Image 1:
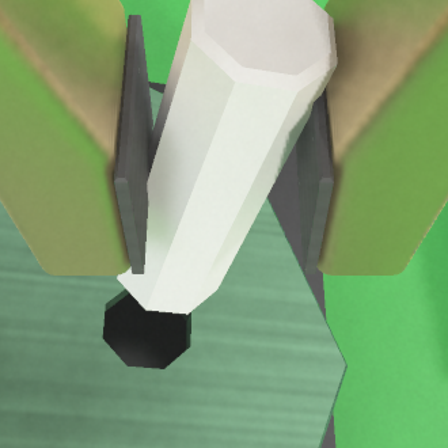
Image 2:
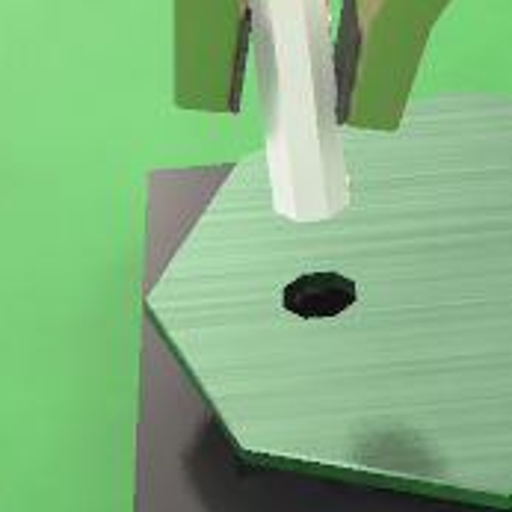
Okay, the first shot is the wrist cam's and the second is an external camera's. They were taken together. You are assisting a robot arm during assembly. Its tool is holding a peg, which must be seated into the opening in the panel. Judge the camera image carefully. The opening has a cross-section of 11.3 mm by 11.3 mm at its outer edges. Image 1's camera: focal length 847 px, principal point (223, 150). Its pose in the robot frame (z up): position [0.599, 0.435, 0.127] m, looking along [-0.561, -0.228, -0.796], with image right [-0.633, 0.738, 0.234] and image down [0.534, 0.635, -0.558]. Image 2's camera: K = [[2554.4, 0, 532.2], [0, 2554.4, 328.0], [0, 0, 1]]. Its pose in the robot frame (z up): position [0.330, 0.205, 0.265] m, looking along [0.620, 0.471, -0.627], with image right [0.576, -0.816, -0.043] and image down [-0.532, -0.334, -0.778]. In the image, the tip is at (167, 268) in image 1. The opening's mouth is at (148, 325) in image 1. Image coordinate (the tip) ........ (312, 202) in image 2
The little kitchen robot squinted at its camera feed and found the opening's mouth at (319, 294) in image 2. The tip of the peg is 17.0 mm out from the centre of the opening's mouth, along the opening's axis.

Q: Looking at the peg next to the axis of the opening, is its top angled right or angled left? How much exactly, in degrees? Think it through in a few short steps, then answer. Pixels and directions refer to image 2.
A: Tip at (312, 202)
30 mm back along its center line: (291, 31)
If it were straight, that would be at (291, 31)
The difference has a component of 0.0 px left
At about 7.09 px/mm, that's 0.0 / 7.09 = 0.0 mm
Its top leans asin(0.0 / 30) = 0° that way
Answer: 0°

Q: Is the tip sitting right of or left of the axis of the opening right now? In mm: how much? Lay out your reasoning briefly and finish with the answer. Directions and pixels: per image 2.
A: Tip at (312, 202), opening at (319, 294)
Gap along the axis ≈ 17.0 mm
Pushed straight in, it lands at (322, 292)
Its miss has a component of 4.0 px right
Scale that way ≈ 6.56 px/mm
Offset = 4.0 / 6.56 = 0.6 mm
Answer: right, 0.6 mm
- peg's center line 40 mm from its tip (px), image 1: (265, 26)
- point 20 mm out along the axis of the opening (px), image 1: (177, 252)
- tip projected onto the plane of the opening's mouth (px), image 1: (143, 328)

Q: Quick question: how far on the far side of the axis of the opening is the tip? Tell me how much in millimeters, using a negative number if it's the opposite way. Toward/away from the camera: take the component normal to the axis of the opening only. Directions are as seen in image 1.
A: -0.6

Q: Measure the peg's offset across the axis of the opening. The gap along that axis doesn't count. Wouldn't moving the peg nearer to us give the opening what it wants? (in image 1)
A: No
